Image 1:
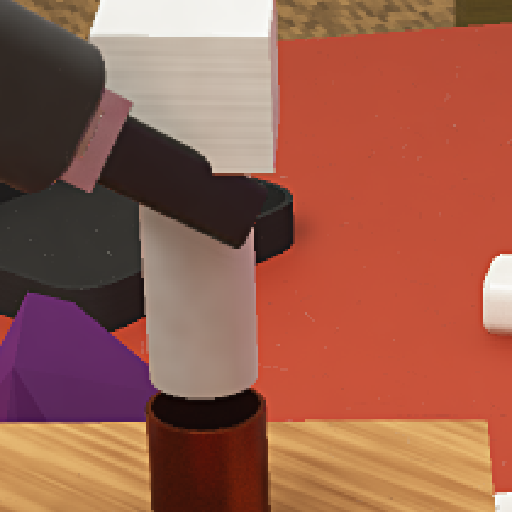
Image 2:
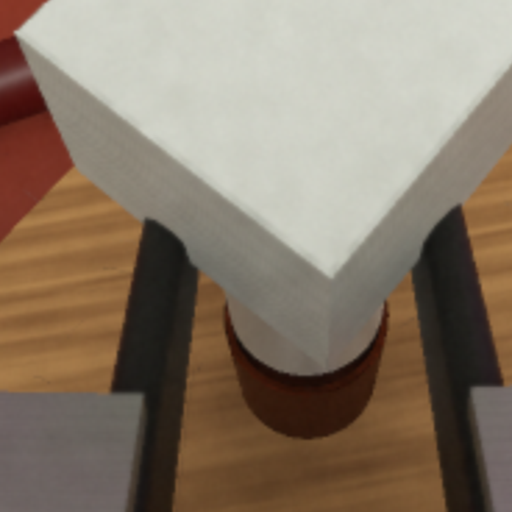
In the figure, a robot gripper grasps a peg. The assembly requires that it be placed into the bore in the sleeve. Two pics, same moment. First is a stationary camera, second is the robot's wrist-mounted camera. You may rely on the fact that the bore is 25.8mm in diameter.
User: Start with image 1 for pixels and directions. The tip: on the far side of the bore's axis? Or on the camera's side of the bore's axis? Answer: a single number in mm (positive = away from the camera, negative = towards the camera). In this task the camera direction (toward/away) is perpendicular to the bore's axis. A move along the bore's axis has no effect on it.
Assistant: 0.0
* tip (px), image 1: [204, 374]
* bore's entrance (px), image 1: [205, 404]
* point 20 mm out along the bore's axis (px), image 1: [202, 328]
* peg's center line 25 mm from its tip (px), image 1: [199, 277]
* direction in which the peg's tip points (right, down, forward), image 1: [-0.04, 0.87, 0.49]
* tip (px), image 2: [306, 300]
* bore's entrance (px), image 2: [306, 314]
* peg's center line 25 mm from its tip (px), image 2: [304, 247]
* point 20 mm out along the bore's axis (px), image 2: [305, 277]
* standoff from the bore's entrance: 8.0 mm
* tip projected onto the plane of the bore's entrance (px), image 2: [306, 314]
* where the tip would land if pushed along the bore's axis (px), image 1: [206, 404]
